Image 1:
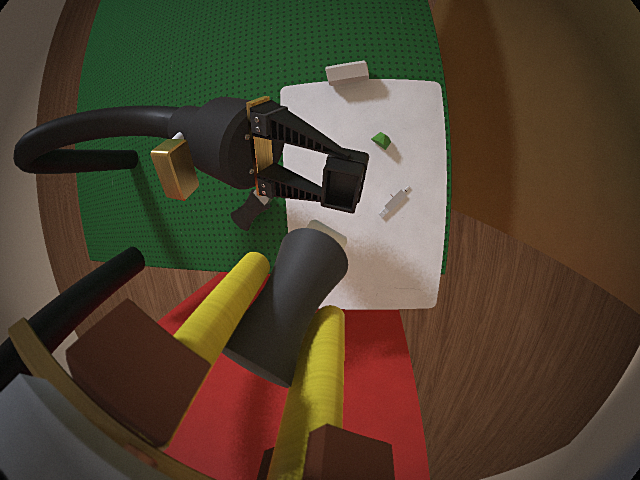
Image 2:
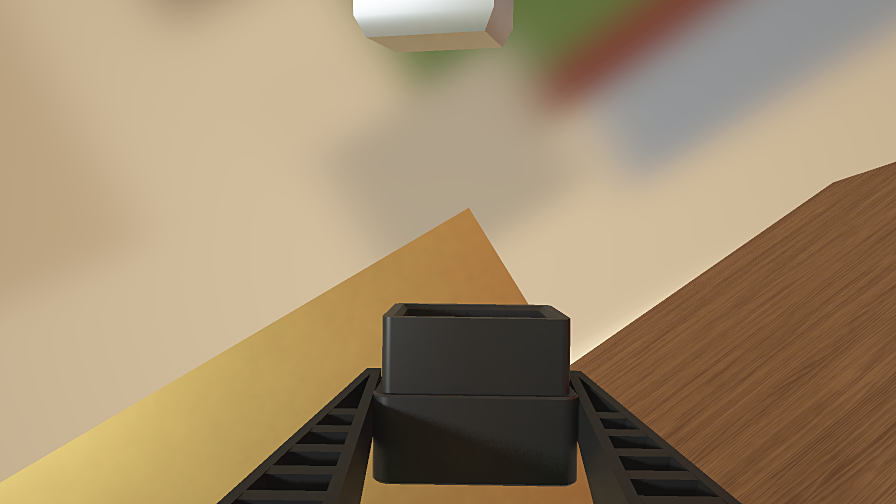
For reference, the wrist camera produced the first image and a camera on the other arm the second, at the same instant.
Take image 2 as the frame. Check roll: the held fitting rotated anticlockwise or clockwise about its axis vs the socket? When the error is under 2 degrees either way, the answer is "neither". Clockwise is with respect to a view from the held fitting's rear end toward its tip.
clockwise
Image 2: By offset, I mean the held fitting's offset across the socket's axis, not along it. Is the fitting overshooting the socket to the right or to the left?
left
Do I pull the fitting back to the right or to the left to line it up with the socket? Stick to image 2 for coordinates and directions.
right
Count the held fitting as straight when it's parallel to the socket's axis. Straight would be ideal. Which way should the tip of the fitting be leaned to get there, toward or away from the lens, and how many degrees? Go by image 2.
Toward the lens, 7.7°
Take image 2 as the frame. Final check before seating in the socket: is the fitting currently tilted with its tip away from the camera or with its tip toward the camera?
It is tilted with its tip 7.7° away from the camera.
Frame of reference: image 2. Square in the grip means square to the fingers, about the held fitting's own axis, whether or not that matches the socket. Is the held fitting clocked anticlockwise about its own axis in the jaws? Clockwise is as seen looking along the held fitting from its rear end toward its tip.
yes
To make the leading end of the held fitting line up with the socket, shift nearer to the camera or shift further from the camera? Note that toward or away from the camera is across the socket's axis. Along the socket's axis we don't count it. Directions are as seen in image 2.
nearer
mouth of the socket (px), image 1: (339, 191)
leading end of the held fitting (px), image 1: (322, 241)
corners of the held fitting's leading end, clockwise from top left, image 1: (315, 219), (346, 236), (329, 261), (302, 246)
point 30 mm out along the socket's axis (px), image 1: (329, 220)
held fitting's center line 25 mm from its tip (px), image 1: (300, 280)
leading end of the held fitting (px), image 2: (436, 42)
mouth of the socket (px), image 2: (474, 310)
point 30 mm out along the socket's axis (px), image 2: (476, 159)
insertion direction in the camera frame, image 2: [-0.01, 1.00, 0.01]
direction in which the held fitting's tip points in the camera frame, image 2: [-0.01, 0.99, 0.15]
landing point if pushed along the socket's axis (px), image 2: (433, 308)
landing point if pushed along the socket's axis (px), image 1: (344, 182)
